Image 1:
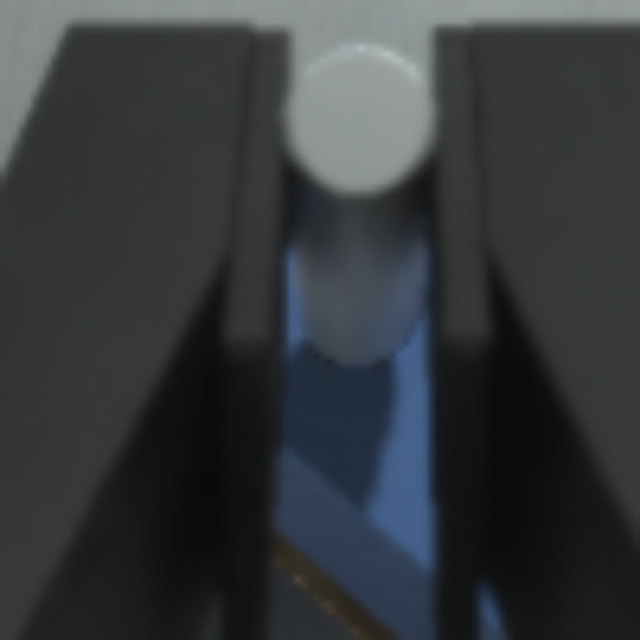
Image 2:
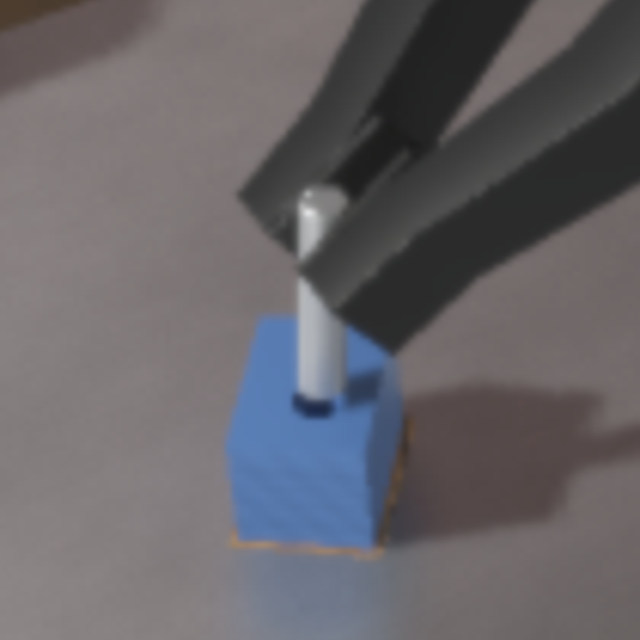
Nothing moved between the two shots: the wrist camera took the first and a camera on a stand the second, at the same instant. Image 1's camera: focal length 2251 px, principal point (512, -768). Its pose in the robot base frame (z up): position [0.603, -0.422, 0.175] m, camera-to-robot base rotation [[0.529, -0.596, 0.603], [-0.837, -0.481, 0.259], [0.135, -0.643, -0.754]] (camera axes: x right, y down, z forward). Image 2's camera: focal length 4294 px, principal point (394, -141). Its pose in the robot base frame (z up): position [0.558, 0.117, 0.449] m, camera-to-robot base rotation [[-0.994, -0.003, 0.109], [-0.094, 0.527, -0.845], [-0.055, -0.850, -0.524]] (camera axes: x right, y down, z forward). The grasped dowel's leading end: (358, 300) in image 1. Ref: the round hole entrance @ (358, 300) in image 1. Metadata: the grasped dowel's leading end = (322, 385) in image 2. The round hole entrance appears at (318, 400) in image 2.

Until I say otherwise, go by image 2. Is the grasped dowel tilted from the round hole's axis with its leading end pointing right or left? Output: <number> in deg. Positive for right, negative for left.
-6
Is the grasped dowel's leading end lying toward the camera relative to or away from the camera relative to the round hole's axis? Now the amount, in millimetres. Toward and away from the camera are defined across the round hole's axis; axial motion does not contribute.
away, 0.3 mm
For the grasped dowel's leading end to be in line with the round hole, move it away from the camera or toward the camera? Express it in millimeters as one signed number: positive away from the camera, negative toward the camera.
-0.3
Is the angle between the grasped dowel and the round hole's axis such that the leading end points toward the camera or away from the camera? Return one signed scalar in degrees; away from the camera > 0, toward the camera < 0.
-2
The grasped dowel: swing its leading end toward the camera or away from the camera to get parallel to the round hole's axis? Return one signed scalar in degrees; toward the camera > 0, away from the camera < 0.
-2
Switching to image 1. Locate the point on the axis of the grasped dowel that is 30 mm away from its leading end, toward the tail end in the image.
(359, 161)
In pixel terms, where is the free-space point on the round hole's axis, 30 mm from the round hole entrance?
(362, 105)
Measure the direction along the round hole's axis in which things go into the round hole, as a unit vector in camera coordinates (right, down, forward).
[-0.06, 0.69, 0.72]
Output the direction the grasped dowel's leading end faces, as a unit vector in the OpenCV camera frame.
[-0.06, 0.61, 0.79]
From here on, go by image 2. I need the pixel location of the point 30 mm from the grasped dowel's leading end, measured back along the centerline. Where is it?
(324, 236)
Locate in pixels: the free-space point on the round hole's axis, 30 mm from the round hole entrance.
(302, 258)
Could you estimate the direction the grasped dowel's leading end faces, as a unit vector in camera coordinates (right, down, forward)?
[-0.02, 0.82, 0.57]
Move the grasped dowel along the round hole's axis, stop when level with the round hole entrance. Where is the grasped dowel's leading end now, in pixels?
(323, 398)
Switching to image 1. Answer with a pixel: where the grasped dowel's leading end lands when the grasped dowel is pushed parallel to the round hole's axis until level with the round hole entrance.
(357, 316)
